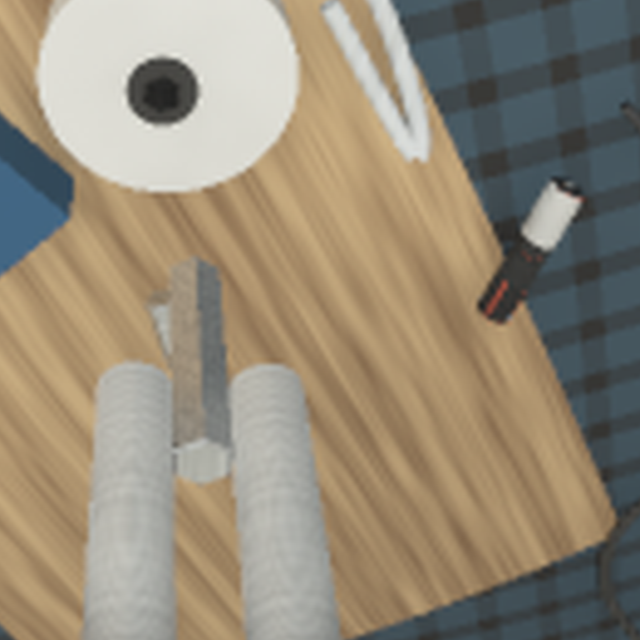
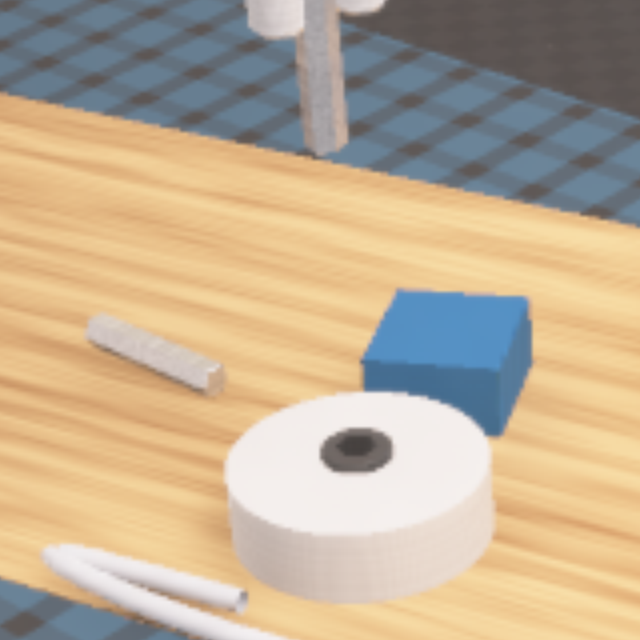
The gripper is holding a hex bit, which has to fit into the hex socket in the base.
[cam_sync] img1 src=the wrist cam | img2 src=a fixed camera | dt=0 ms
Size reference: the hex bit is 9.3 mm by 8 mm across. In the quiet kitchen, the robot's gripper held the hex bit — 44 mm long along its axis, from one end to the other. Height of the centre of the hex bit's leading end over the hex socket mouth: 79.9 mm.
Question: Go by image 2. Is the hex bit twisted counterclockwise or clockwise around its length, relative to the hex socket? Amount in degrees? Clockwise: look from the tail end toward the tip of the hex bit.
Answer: Can't tell exactly from this view: somewhere between 10.0° clockwise and 21.0° counterclockwise. I'd look again from closer, or from another side.
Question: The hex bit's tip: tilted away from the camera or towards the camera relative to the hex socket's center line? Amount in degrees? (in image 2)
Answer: 0.0°
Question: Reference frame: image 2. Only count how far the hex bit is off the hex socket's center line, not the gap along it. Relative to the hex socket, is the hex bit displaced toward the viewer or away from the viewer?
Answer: Toward the viewer
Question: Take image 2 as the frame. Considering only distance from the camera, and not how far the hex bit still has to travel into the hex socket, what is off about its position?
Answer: It is too close to the camera
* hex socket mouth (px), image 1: (162, 94)
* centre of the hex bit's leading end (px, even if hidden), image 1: (194, 276)
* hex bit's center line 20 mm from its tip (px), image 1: (197, 353)
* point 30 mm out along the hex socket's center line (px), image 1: (163, 161)
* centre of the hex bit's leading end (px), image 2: (326, 145)
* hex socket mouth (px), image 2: (356, 445)
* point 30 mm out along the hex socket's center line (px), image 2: (346, 330)
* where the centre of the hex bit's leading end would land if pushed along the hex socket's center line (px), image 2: (354, 465)
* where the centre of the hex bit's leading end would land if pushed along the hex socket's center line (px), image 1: (183, 66)
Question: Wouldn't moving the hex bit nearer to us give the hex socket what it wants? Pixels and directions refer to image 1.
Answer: No
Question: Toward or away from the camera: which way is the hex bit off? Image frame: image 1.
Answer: Toward the camera
